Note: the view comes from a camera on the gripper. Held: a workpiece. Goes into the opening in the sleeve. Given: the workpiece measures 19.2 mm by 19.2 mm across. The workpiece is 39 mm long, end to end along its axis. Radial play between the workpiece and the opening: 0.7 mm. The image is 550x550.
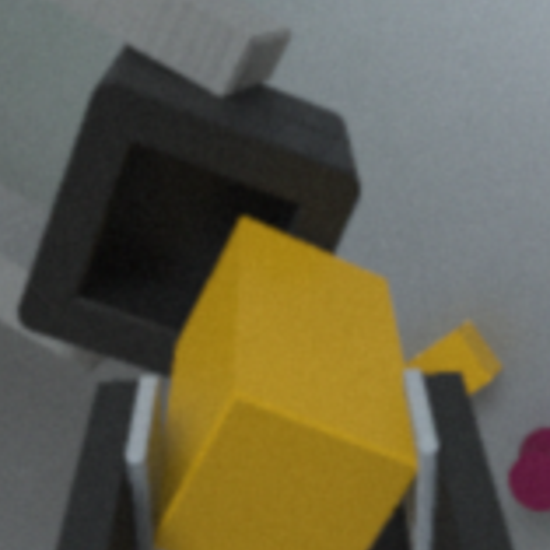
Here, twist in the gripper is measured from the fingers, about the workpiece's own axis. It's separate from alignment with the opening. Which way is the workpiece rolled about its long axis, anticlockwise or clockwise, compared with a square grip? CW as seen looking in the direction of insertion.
clockwise
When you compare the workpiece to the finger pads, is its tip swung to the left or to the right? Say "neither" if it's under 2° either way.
neither
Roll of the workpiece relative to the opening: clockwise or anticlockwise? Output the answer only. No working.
clockwise
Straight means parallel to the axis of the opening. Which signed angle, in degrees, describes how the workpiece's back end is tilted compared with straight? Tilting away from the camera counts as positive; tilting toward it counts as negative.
+5°
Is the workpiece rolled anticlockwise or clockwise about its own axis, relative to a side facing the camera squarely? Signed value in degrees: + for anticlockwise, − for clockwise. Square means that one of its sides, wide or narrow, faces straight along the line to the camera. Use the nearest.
-27
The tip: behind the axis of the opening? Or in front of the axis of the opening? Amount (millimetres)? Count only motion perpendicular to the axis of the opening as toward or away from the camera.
6 mm behind
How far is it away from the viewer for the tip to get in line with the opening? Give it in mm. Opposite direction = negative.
-6
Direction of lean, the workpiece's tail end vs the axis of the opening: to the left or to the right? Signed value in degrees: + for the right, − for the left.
1
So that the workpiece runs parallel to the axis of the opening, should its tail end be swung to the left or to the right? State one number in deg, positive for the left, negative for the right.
1
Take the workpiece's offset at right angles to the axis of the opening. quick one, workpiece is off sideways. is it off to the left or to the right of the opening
to the right
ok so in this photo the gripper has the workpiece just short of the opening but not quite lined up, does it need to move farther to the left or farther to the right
farther to the left
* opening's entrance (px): [187, 253]
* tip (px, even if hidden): [280, 310]
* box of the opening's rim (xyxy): [77, 145, 298, 353]
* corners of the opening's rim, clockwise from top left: [133, 145], [298, 208], [236, 353], [77, 298]
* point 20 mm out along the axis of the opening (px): [173, 319]
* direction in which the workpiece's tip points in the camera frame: [-0.07, -0.44, 0.89]
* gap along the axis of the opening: 1 mm
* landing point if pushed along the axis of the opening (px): [280, 306]
